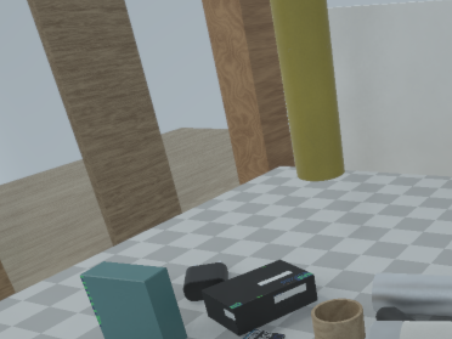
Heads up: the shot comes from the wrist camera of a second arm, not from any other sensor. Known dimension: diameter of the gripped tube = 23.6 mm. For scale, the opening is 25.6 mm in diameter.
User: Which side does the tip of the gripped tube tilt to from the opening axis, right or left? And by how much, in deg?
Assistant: 0.2° right
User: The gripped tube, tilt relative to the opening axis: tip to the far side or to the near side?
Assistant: far side
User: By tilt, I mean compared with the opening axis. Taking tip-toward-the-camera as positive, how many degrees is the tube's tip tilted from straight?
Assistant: -2.7 degrees
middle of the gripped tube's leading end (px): [321, 173]
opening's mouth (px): [337, 310]
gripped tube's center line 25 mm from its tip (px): [314, 119]
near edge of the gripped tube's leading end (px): [322, 181]
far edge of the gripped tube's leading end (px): [320, 166]
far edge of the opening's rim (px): [335, 300]
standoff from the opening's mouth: 7.60 cm
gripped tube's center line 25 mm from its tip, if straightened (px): [314, 119]
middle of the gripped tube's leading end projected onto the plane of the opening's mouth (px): [338, 309]
